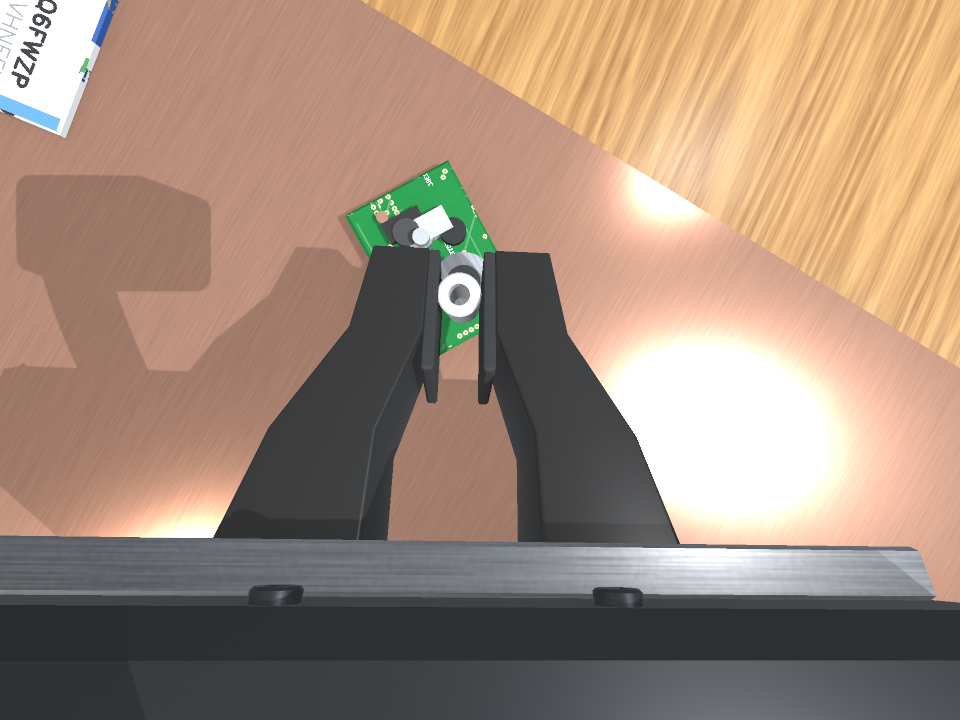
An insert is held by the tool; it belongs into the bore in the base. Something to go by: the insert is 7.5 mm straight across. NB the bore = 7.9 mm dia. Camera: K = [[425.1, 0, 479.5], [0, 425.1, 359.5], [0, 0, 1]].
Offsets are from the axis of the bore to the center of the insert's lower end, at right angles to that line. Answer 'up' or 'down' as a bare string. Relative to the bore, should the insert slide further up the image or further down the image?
up
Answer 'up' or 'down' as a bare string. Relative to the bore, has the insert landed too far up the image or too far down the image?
down
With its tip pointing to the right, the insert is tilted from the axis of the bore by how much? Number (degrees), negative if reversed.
+2
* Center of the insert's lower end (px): (462, 305)
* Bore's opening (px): (463, 281)
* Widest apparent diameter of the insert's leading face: 35 px
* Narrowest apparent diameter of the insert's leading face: 34 px
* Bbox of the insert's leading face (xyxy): [445, 288, 479, 322]
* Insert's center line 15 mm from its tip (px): (460, 298)
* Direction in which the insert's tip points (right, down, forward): [-0.01, -0.04, 1.00]
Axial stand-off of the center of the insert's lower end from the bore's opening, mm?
Hard to tell when looking along the axis: about 0 to 10 mm. A side view would help.
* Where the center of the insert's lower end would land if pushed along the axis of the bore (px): (462, 308)
